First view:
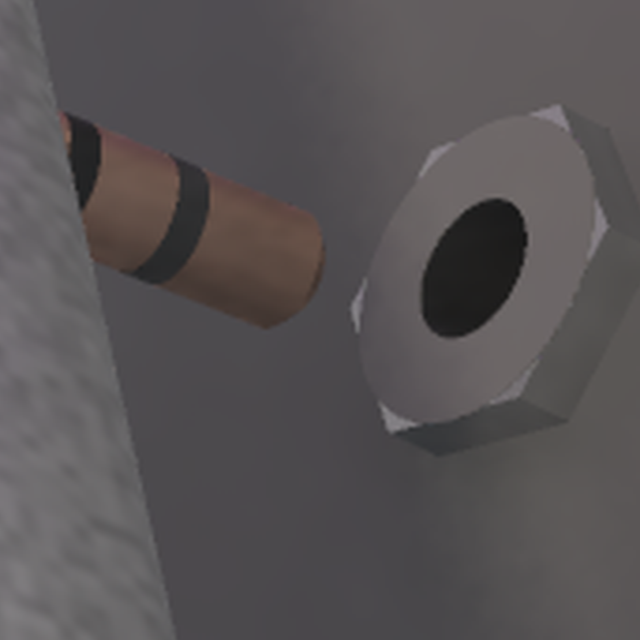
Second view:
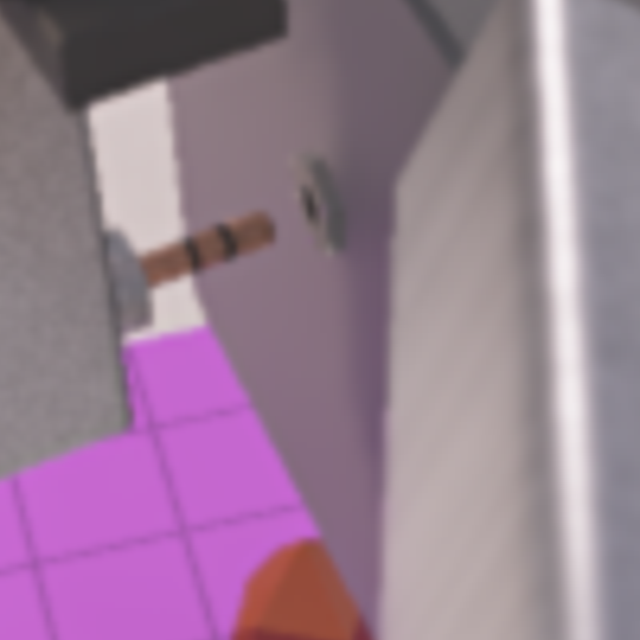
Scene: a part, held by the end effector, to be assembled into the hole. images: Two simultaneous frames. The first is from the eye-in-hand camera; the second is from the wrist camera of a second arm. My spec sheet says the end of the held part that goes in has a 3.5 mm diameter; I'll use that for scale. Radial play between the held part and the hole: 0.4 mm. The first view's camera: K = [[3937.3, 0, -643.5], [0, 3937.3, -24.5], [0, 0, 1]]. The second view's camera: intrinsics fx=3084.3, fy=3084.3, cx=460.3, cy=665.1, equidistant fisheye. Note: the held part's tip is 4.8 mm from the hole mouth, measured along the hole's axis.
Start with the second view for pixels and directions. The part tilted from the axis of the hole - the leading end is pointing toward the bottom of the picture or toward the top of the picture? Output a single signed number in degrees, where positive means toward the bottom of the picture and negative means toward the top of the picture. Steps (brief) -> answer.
Leading end at (270, 225)
10 mm back along its center line: (172, 262)
If it were straight, that would be at (168, 255)
The difference has a component of 7.0 px toward the bottom of the picture
At about 10.8 px/mm, that's 7.0 / 10.8 = 0.6 mm
Its tail end leans asin(0.6 / 10) = 3° that way, so its leading end points toward the top of the picture
So: -3

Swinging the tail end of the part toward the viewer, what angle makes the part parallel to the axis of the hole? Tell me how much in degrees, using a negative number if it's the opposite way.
-3

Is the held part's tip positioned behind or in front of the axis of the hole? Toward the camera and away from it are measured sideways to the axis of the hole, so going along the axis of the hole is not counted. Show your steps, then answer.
The second view: leading end at (270, 225), hole at (310, 205)
The first view: leading end at (298, 275), hole at (474, 268)
Let g be the gap along the axis, d the offset away from the second view's camera, and s the offset downward in the second view
s ≈ 0.8 mm
In the second view it looks 4.2 mm out along the axis: 0.97 g + 0.23 d = 4.2
In the first view it looks 2.4 mm across the axis (down is positive): -0.97 d + 0.23 s = 2.4
Solving: g = 4.9 mm, d = -2.3 mm
So: in front
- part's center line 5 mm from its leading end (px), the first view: (148, 214)
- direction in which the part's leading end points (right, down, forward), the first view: [0.89, 0.36, 0.27]
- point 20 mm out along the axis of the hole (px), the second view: (109, 264)
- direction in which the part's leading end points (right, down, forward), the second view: [0.89, -0.37, 0.28]
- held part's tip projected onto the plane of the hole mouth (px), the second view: (318, 211)
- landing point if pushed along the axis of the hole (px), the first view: (430, 341)
